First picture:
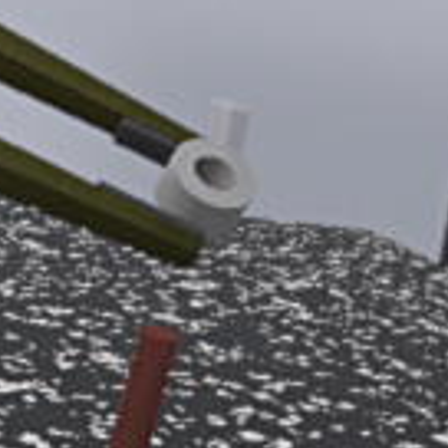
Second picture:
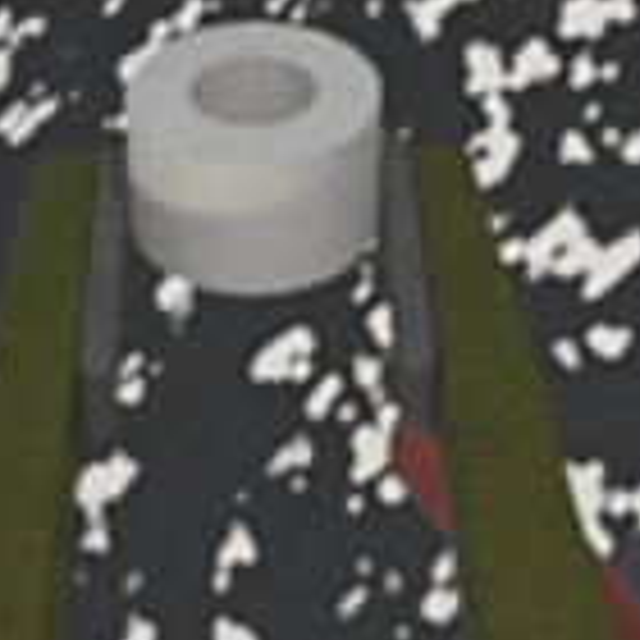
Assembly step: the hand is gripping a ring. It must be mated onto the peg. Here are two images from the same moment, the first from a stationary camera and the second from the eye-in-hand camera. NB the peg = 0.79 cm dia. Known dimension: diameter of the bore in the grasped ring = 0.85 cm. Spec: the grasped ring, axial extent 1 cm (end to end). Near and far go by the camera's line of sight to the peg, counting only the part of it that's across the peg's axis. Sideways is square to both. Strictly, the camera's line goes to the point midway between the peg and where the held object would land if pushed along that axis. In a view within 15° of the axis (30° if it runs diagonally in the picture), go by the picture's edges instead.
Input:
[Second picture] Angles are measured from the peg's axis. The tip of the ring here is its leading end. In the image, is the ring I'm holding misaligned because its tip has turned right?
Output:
No
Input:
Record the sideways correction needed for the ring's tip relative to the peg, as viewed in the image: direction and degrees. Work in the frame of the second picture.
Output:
Right, 32°
